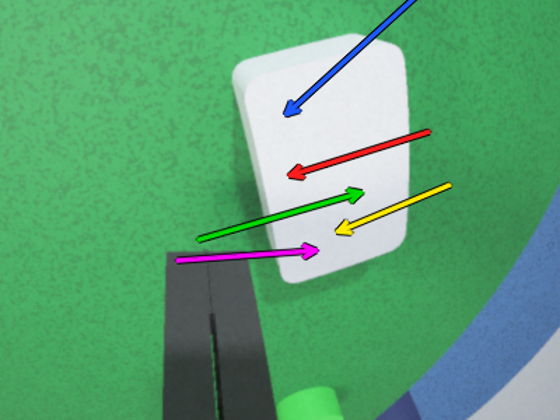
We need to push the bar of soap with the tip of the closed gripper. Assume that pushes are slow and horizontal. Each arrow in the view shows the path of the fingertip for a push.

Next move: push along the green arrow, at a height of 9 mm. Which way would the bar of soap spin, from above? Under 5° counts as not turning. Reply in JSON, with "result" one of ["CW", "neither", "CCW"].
{"result": "CCW"}
